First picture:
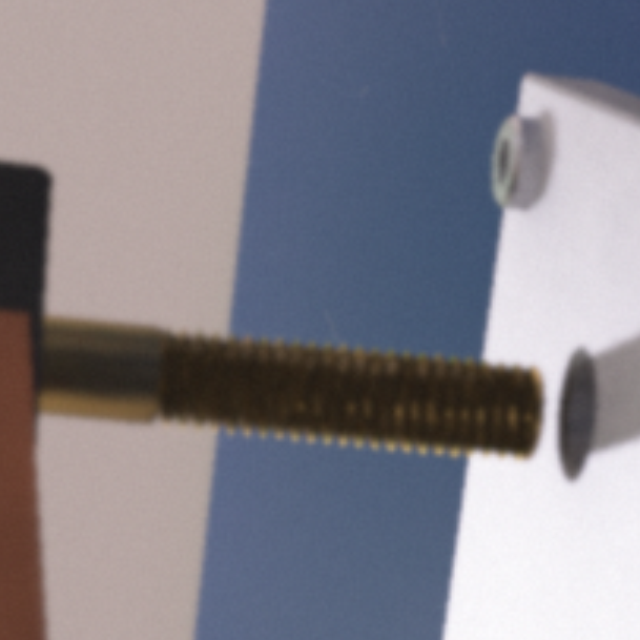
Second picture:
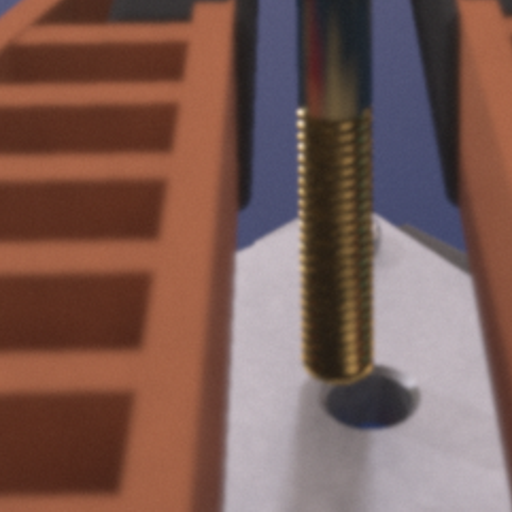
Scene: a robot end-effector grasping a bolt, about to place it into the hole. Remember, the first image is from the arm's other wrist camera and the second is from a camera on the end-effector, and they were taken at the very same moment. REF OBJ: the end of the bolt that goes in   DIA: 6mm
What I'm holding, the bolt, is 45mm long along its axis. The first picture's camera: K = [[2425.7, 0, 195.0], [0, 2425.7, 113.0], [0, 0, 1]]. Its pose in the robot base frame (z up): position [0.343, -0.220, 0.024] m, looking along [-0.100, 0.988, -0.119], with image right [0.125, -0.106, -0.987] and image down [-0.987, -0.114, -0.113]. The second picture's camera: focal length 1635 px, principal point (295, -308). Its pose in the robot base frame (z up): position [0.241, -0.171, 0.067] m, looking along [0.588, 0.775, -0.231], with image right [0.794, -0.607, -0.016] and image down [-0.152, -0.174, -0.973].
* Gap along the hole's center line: 1.7 mm
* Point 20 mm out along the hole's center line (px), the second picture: (368, 167)
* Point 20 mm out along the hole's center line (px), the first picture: (239, 379)
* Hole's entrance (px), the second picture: (369, 396)
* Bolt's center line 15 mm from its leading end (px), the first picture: (286, 388)
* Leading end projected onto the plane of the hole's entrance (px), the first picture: (561, 416)
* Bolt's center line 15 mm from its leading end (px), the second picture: (336, 193)
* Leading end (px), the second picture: (337, 363)
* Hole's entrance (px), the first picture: (576, 414)
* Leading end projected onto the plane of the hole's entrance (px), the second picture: (338, 382)
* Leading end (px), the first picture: (533, 413)
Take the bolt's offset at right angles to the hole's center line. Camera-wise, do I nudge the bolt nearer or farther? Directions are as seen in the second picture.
nearer
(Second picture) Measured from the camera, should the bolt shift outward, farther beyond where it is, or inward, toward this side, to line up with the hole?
Inward
